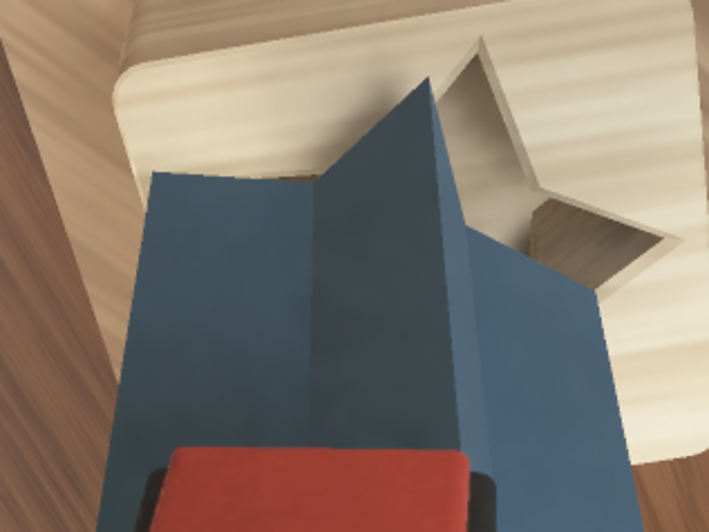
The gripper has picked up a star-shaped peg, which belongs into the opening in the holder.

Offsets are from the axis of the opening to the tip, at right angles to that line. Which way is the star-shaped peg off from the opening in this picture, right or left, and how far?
Left, 8 mm

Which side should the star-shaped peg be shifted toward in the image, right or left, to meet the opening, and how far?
Right, 8 mm

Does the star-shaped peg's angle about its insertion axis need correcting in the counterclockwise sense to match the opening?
Yes.

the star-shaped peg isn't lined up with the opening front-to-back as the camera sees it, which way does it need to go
back, away from the camera

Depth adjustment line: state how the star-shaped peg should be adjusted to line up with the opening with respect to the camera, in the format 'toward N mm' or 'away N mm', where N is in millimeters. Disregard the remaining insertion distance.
away 4 mm

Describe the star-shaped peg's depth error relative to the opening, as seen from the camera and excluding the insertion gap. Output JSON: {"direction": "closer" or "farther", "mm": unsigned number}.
{"direction": "closer", "mm": 4}
